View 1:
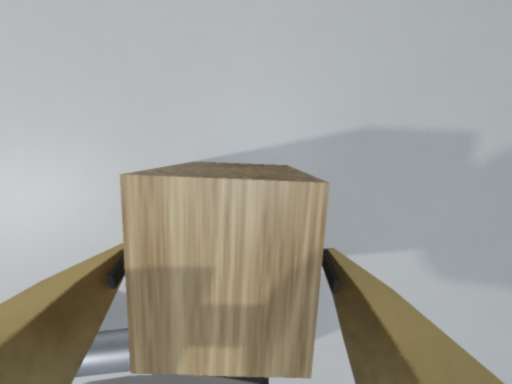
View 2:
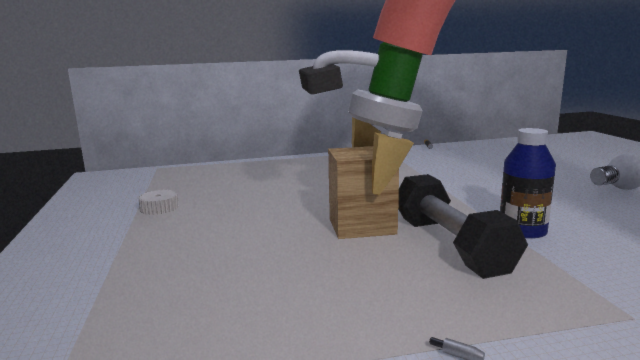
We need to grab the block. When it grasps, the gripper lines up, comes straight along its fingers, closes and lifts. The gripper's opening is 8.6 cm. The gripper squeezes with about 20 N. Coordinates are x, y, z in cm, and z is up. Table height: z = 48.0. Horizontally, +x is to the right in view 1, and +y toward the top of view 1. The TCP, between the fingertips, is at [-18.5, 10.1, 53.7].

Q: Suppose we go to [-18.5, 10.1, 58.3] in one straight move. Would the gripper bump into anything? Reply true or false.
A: false
